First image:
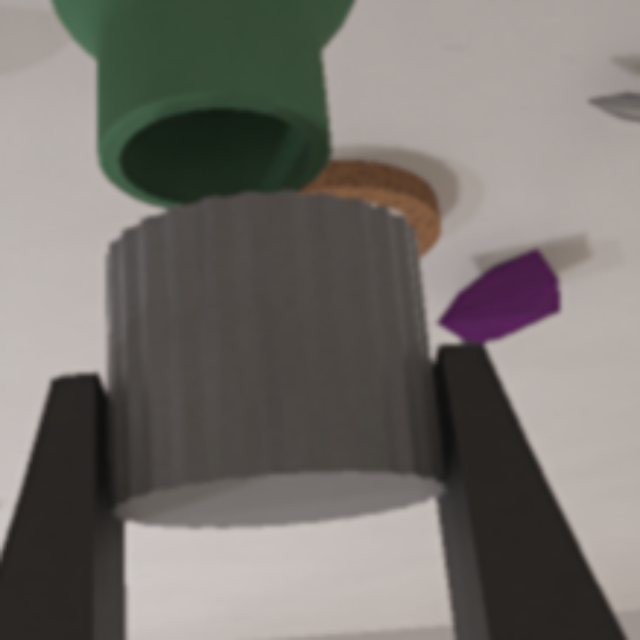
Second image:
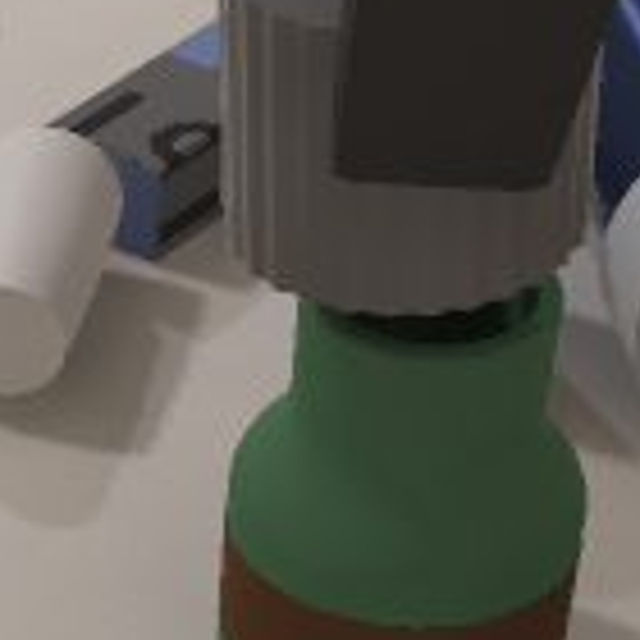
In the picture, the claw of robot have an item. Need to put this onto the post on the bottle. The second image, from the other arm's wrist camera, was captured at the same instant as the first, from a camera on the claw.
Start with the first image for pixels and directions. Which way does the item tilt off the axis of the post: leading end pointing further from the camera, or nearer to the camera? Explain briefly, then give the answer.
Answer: Leading end at (262, 255)
20 mm back along its center line: (276, 467)
If it were straight, that would be at (277, 463)
The difference has a component of 4.6 px further from the camera
At about 3.0 px/mm, that's 4.6 / 3.0 = 1.5 mm
Its rear end leans asin(1.5 / 20) = 4° that way, so its leading end points nearer to the camera
Final answer: nearer
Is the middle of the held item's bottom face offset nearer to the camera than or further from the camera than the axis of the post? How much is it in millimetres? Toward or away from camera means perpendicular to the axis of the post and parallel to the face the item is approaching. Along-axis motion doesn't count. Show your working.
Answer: The first image: leading end at (262, 255), post at (216, 160)
The second image: leading end at (404, 216), post at (432, 284)
Let g be the gap along the axis, d the offset away from the first image's camera, and s the offset to the right in the first image
s ≈ 3.7 mm
In the first image it looks 9.0 mm out along the axis: 0.86 g + 0.51 d - 0.01 s = 9.0
In the second image it looks -2.8 mm across the axis (right is positive): -0.99 d + 0.14 s = -2.8
Solving: g = 8.5 mm, d = 3.4 mm
Final answer: further, 3.4 mm
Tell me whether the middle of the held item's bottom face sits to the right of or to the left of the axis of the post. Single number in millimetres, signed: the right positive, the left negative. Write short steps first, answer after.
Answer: Leading end at (262, 255), post at (216, 160)
Gap along the axis ≈ 8.5 mm
Pushed straight on, it lands at (256, 176)
Its miss has a component of 39.1 px to the right
Scale that way ≈ 10.55 px/mm
Offset = 39.1 / 10.55 = 3.7 mm
Final answer: 3.7
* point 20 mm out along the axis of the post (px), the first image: (227, 360)
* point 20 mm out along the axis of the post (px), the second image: (459, 63)
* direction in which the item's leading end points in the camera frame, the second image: [0.09, 0.72, 0.69]
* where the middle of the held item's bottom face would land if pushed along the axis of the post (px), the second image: (394, 307)
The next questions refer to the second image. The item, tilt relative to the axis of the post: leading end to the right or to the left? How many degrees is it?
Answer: right, 4°
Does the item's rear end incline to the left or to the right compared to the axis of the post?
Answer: left
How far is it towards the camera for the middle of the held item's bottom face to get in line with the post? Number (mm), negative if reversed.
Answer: -4.1
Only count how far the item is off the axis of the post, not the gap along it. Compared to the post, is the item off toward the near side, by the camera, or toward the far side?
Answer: Toward the near side, 4.1 mm.
